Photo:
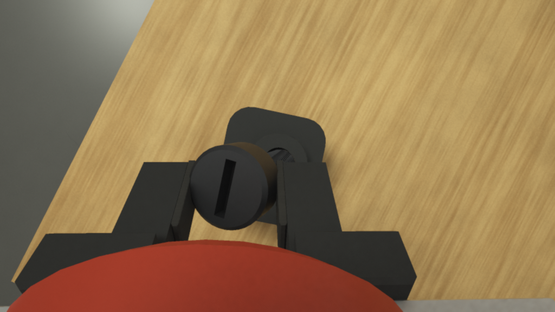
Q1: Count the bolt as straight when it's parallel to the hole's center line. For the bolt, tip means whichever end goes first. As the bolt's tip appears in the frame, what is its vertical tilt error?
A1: Tip tilted up
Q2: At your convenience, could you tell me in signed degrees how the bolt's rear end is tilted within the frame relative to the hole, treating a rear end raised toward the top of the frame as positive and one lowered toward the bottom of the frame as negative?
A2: -4°
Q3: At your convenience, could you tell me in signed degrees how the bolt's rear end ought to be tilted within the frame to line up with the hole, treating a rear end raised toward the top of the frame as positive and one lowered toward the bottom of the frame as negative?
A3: +4°
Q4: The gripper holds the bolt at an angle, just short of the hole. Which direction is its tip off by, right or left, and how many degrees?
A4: Right, 20 degrees
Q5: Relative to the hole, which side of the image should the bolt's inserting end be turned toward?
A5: Left
